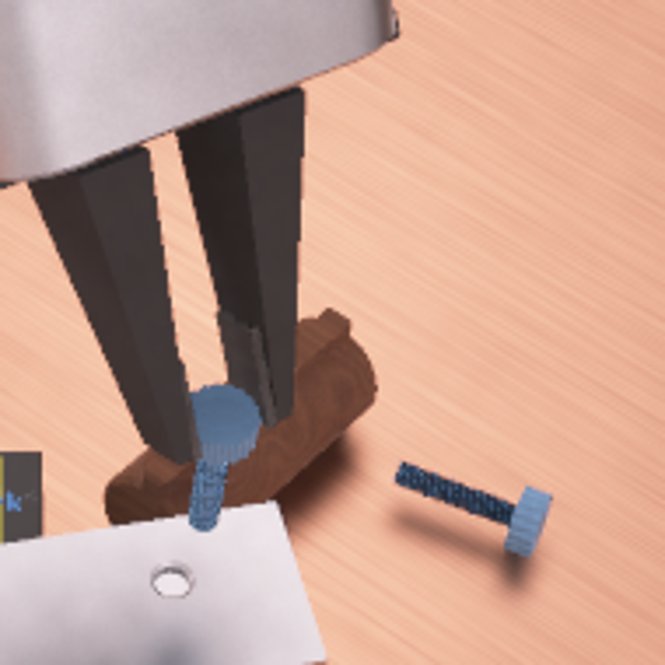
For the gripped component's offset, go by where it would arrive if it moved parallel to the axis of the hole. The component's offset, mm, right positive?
3.8 mm
